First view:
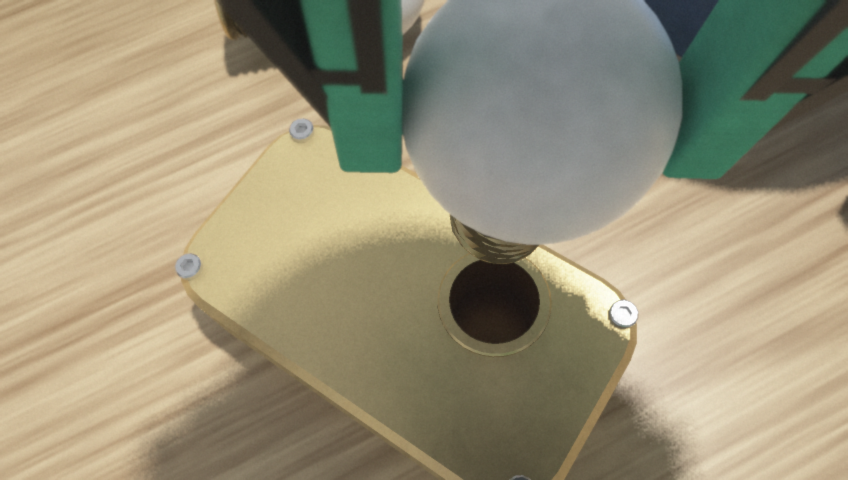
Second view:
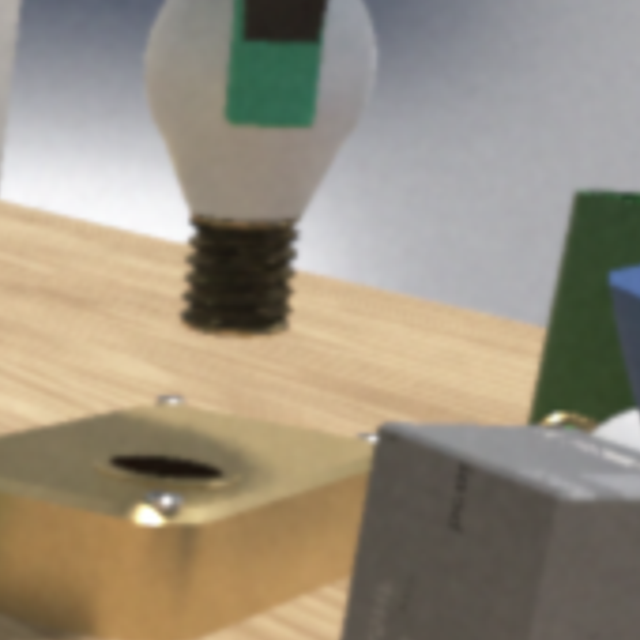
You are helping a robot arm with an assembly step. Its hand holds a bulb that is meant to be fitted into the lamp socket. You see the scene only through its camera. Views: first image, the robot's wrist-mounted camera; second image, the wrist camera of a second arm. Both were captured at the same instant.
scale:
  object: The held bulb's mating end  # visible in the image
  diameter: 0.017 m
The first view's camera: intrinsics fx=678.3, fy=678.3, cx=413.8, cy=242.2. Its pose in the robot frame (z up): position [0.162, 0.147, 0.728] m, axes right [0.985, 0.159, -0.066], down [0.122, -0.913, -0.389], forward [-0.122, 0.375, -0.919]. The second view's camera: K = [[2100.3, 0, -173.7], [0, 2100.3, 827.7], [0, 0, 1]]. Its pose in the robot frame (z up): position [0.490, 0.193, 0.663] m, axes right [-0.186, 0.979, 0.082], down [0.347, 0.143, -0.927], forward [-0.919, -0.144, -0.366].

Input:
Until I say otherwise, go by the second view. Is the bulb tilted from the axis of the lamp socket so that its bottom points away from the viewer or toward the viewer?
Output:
away

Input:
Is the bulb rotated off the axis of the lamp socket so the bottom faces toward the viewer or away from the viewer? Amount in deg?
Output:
away, 5 degrees

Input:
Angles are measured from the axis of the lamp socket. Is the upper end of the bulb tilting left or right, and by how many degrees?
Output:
Left, 3 degrees

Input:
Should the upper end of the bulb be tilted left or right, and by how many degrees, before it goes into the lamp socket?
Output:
Right, 3 degrees

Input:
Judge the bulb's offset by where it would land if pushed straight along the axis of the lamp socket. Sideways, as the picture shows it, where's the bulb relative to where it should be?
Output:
Too far right

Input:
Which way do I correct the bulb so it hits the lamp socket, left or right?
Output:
left
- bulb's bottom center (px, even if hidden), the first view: x=498, y=219
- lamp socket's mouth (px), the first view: x=494, y=299
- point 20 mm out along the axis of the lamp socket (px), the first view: x=499, y=262
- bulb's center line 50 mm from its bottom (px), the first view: x=558, y=41
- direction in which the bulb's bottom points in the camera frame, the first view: [0.00, 0.33, 0.95]
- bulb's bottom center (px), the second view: x=234, y=326
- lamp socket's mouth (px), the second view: x=166, y=467
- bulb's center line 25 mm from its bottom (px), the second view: x=250, y=154
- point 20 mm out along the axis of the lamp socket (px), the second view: x=184, y=336
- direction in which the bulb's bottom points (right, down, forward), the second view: [-0.01, 0.90, 0.43]
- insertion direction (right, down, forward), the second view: [-0.08, 0.93, 0.37]
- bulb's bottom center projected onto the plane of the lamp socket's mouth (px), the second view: x=212, y=471
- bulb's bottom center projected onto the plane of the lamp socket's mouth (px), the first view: x=493, y=265

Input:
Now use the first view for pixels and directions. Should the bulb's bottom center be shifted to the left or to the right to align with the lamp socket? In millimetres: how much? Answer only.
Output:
right, 1.0 mm

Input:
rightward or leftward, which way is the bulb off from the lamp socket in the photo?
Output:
leftward
